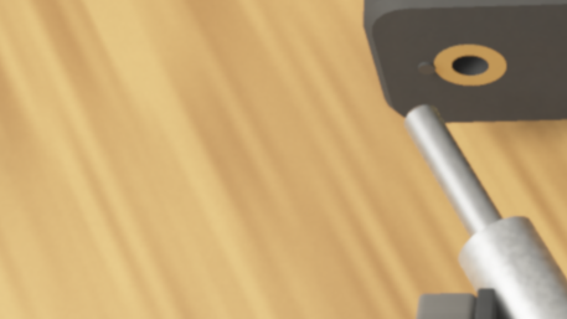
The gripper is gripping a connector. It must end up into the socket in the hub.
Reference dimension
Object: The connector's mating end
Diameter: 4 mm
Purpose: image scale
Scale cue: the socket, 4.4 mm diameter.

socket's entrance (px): (470, 65)
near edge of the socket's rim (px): (470, 54)
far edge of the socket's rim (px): (469, 75)
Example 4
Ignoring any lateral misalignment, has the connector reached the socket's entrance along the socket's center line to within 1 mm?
no
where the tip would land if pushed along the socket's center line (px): (419, 48)
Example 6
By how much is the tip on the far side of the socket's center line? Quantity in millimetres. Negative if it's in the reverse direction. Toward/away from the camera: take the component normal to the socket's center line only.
-3
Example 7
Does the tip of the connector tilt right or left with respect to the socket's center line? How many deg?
left, 28°
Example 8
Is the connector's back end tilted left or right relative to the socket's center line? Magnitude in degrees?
right, 28°
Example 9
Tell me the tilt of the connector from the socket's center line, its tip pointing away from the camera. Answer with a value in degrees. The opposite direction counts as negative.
5
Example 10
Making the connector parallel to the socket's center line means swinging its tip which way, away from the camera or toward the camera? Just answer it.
toward
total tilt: 28°
